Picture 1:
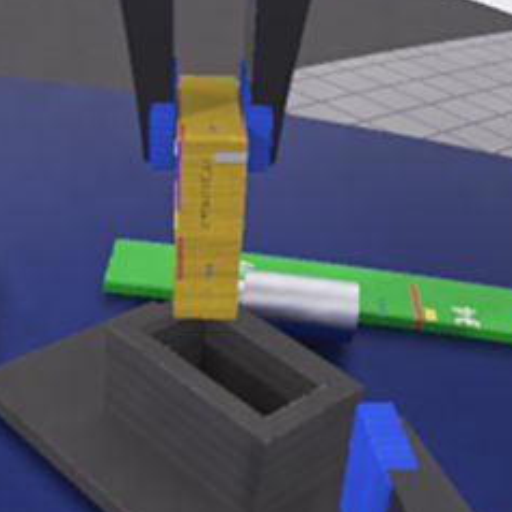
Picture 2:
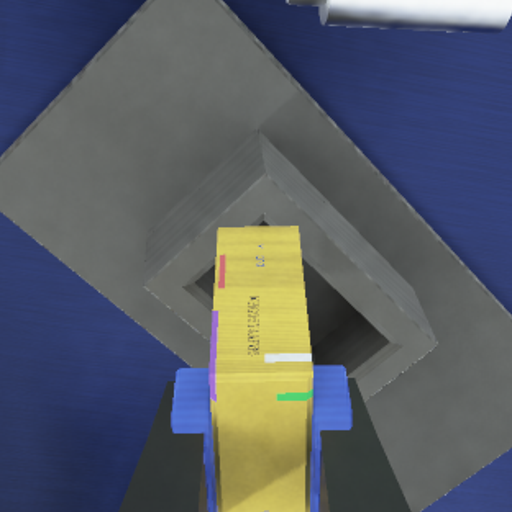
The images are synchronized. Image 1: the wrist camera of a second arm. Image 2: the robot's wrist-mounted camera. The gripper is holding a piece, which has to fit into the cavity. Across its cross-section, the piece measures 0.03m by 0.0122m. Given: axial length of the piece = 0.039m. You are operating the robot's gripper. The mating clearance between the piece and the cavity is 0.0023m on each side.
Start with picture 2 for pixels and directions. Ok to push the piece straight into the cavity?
No. Swing the piece's rear end 4° right and 2° to the near side, pivoting on its leading end. Roll it 42° counterclockwise, as seen from its rear end. Move the piece 5.8 mm right and 10.1 mm to the far side. Then slide it straight in.
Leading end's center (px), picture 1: (203, 278)
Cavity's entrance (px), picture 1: (233, 354)
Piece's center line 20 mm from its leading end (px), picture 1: (206, 193)
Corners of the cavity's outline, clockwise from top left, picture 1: (148, 329), (205, 304), (322, 380), (266, 412)
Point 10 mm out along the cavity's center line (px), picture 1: (239, 314)
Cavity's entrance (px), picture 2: (296, 317)
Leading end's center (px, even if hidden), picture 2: (259, 308)
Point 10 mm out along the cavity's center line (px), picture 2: (302, 346)
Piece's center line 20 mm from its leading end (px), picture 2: (261, 381)
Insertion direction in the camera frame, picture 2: [-0.08, -0.54, 0.84]
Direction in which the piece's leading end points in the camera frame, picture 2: [-0.02, -0.58, 0.82]
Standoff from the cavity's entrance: 12.3 mm
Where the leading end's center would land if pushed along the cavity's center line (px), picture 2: (254, 273)
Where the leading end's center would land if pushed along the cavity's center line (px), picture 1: (198, 327)
